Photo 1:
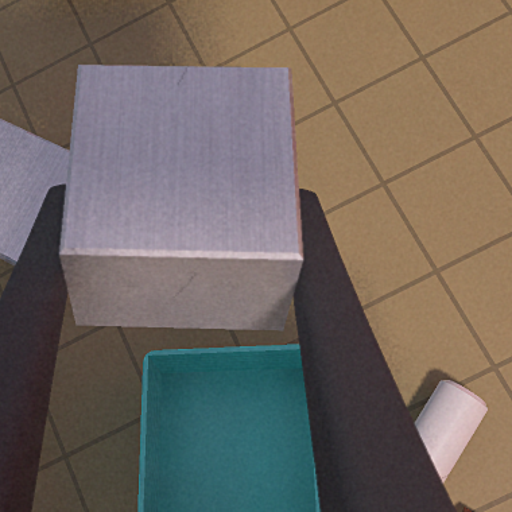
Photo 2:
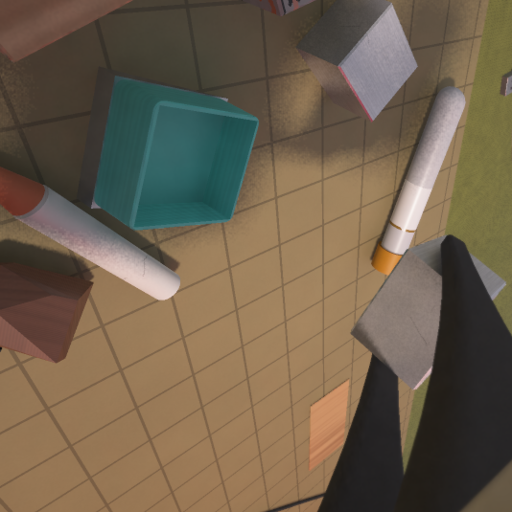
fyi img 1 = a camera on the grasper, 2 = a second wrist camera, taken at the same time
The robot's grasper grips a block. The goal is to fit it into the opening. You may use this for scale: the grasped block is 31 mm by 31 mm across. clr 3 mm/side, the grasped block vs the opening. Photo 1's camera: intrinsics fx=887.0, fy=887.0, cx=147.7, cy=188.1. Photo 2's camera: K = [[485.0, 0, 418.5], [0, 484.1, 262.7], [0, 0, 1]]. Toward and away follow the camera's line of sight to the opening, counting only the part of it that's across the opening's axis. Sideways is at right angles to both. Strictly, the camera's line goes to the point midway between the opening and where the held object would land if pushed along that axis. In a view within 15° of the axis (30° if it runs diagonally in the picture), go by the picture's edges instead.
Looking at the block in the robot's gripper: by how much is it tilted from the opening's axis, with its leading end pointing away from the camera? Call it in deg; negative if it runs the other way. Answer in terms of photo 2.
-7.3
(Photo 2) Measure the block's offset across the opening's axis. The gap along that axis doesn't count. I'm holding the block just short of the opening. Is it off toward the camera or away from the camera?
It's off away from the camera.
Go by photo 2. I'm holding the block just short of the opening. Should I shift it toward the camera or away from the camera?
I should shift it toward the camera.
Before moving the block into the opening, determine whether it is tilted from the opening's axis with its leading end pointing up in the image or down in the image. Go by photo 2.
Up
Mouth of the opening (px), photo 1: (227,433)
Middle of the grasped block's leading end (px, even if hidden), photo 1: (181,238)
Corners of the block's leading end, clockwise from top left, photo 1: (94,158), (271,161), (278,328), (80,323)
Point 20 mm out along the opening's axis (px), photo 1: (212,410)
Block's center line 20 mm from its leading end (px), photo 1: (182,171)
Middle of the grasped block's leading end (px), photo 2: (400,280)
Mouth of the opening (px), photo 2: (200,170)
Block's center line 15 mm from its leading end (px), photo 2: (438,312)
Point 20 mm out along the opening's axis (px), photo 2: (245,197)
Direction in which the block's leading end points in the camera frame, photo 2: [-0.75, -0.63, 0.19]
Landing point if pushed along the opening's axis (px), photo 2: (231,180)
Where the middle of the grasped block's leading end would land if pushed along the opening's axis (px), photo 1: (241,369)
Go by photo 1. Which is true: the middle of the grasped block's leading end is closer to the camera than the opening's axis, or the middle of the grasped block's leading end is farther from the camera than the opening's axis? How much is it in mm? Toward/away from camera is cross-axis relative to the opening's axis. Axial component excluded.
Farther, 11.2 mm
